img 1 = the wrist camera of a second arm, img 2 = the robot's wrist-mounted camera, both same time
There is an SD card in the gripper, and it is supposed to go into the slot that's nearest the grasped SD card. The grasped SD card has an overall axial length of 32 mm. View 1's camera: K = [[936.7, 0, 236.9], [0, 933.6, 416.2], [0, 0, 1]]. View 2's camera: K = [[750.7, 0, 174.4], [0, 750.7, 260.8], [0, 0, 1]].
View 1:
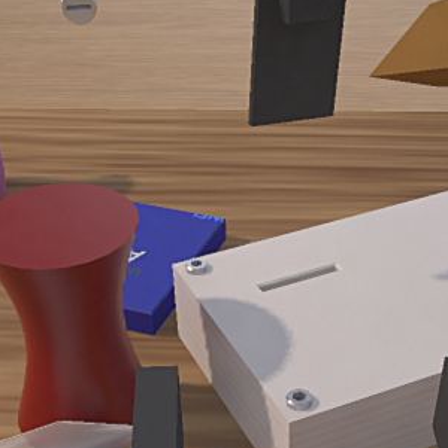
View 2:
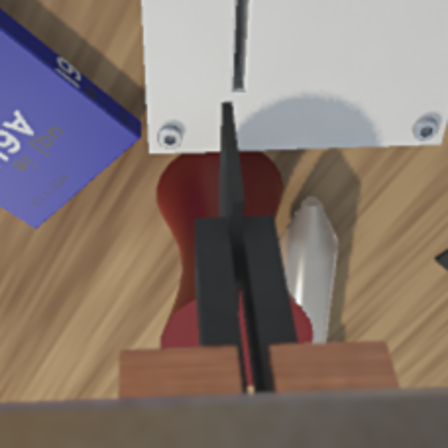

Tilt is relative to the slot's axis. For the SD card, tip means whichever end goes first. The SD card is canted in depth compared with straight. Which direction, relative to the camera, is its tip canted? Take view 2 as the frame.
Away from the camera
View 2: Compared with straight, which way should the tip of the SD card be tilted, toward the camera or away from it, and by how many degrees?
Toward the camera, 5°
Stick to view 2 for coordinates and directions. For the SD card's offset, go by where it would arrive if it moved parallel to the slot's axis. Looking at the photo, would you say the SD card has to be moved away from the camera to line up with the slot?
Yes
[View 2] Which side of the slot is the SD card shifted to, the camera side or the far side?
The camera side, 1.5 mm.
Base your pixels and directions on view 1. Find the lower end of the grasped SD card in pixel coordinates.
(291, 120)
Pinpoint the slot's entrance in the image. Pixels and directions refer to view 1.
(299, 277)
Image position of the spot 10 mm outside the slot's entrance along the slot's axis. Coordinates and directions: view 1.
(300, 247)
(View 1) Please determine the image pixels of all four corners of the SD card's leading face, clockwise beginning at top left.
(248, 124), (329, 113), (333, 116), (251, 127)
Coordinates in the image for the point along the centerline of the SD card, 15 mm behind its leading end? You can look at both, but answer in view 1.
(296, 62)
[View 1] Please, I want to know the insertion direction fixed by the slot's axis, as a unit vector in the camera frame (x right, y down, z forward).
[0.03, 0.74, 0.68]
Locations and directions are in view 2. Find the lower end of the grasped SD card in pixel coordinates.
(225, 158)
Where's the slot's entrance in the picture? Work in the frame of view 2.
(241, 43)
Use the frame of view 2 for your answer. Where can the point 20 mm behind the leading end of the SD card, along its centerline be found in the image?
(230, 219)
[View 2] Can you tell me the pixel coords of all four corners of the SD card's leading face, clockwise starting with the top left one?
(221, 101), (232, 101), (229, 209), (218, 209)
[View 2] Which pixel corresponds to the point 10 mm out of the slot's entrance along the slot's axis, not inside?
(245, 65)
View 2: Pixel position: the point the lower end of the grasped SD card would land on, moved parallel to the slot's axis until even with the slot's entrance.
(210, 43)
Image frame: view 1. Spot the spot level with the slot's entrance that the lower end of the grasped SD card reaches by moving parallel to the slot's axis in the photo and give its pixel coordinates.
(289, 264)
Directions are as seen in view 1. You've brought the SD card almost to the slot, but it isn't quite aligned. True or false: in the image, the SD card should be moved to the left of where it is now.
False
